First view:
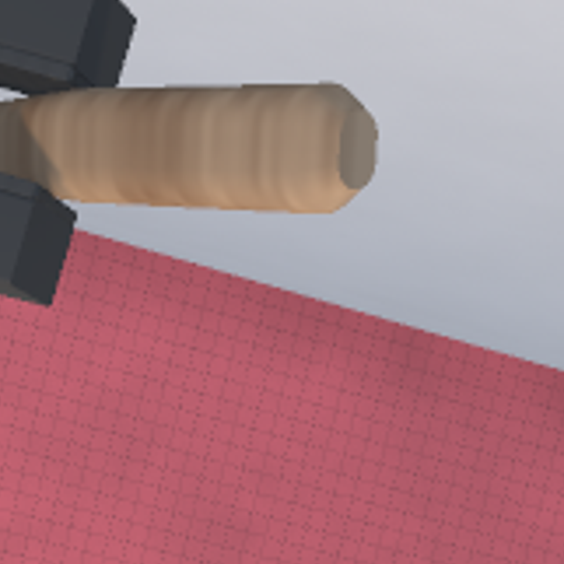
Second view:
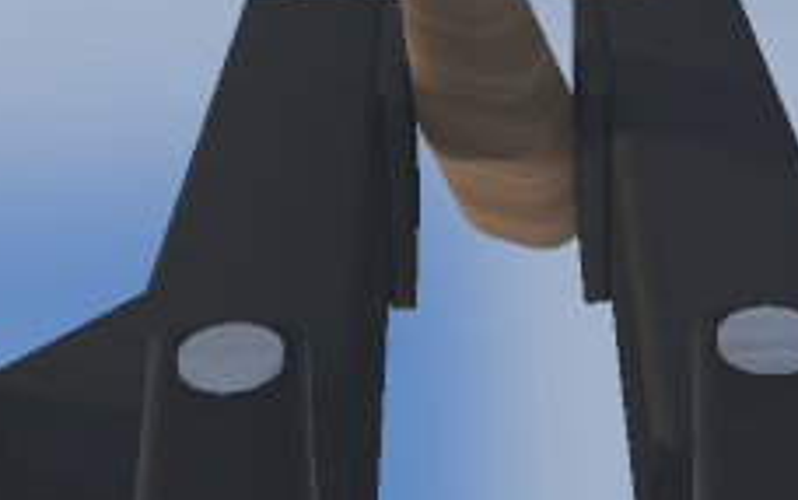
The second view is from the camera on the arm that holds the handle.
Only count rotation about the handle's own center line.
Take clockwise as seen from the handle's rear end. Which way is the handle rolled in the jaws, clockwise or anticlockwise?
Clockwise
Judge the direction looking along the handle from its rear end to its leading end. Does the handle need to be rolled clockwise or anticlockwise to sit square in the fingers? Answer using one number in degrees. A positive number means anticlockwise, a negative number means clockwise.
18
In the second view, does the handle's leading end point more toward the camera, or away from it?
Away
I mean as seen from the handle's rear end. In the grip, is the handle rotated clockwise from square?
Yes
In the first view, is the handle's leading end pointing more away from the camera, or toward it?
Toward
